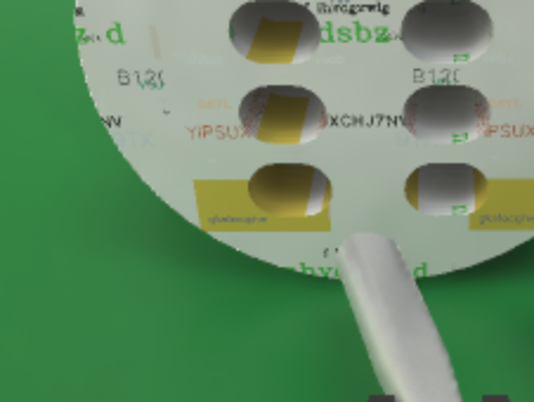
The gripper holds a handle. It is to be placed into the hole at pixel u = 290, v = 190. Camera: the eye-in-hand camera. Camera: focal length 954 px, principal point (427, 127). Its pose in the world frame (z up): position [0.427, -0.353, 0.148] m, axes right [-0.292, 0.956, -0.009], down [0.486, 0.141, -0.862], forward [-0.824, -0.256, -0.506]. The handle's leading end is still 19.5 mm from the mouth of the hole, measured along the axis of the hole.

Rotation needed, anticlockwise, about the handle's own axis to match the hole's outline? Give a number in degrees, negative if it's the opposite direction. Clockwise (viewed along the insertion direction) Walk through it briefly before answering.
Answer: Across its leading end, its midline runs from (343, 244) to (381, 244)
Matched to the hole, that would run from (343, 247) to (382, 240)
So it's rolled about 13° clockwise
Answer: 13
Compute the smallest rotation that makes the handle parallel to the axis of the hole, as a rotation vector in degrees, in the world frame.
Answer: [0, 0, -17]
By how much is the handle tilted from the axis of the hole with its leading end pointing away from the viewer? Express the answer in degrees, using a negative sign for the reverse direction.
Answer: 4
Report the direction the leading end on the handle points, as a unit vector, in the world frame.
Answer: [-0.83, -0.56, 0.00]
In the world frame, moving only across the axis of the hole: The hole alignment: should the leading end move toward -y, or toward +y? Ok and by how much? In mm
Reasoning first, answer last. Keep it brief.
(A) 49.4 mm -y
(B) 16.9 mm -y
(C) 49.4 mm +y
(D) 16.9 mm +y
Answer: Move to the right ≈ -17.3 mm, along [-0.28, 0.94, -0.20]
Move away from the viewer ≈ 3.2 mm, along [0.06, -0.19, -0.98]
y: -17.3 × 0.94 + 3.2 × -0.19 = -16.9 mm
Answer: B
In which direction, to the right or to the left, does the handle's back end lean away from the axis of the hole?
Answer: Right
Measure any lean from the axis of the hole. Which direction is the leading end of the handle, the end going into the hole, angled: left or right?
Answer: left
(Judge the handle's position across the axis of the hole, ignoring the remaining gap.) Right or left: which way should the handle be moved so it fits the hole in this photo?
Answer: left
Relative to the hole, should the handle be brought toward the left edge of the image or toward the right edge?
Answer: It should be brought toward the left edge.
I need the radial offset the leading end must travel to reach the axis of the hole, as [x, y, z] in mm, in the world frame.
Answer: [5.0, -16.8, 0.2]
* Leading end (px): (363, 244)
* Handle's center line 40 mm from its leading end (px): (418, 379)
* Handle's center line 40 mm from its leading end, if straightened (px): (347, 387)
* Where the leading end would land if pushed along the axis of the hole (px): (368, 190)
